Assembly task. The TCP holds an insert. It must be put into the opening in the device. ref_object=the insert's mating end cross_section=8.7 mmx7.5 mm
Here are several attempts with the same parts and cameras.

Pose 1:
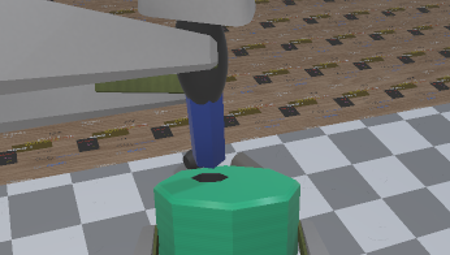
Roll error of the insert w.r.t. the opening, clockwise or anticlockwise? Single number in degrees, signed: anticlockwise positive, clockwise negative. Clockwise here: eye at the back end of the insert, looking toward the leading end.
-15.3
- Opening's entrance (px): (209, 177)
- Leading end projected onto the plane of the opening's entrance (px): (209, 179)
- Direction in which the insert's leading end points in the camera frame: [-0.02, 0.59, 0.81]

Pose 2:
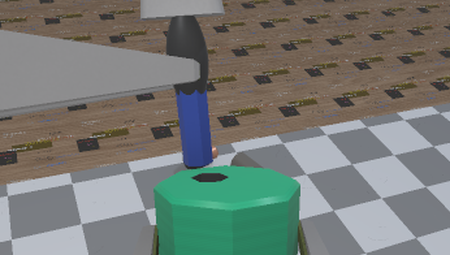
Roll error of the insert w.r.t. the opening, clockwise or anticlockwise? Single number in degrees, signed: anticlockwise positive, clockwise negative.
-8.2
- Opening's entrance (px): (209, 177)
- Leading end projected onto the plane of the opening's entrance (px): (198, 166)
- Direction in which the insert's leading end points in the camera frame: [0.06, 0.92, 0.38]
